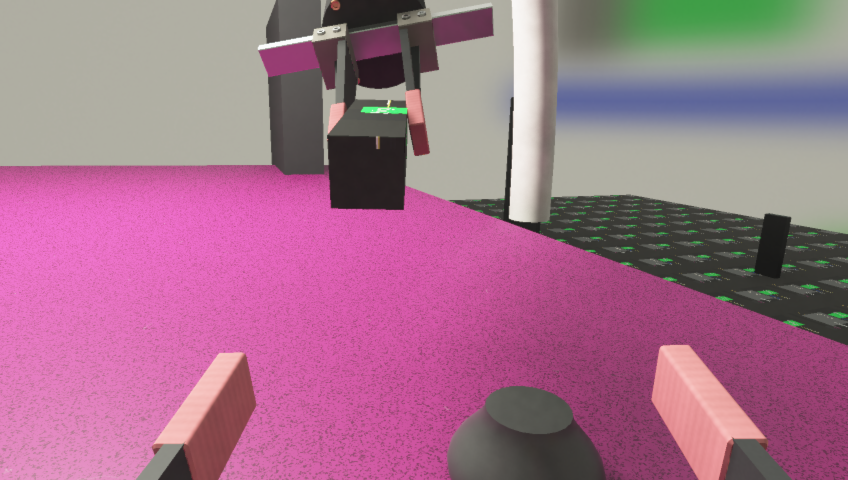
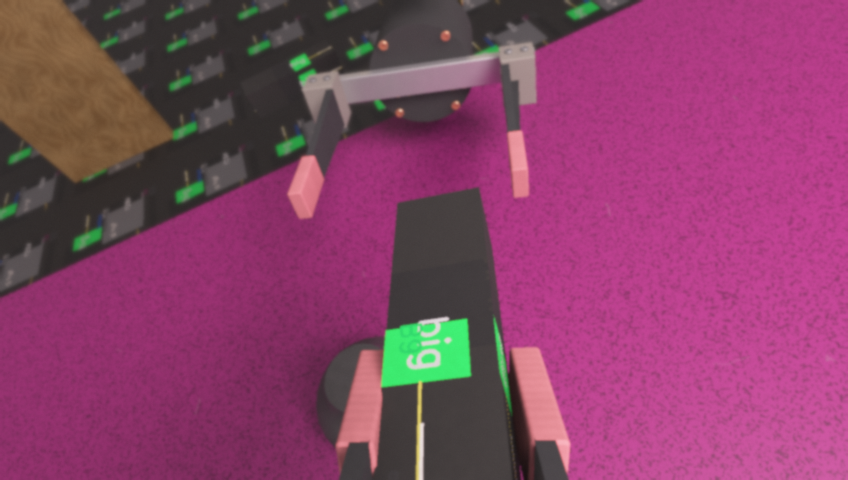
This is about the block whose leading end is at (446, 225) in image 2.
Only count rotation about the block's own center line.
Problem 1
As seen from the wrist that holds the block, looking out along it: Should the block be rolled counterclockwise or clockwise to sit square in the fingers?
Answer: Clockwise

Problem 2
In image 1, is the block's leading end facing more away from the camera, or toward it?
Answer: Toward

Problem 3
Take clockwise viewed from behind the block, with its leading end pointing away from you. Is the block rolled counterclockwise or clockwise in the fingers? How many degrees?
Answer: 11° counterclockwise

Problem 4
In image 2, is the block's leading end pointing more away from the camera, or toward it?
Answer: Away

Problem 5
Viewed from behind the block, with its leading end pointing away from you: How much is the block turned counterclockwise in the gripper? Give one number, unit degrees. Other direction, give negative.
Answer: 11

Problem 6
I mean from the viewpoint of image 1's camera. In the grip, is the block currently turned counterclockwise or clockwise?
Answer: Clockwise
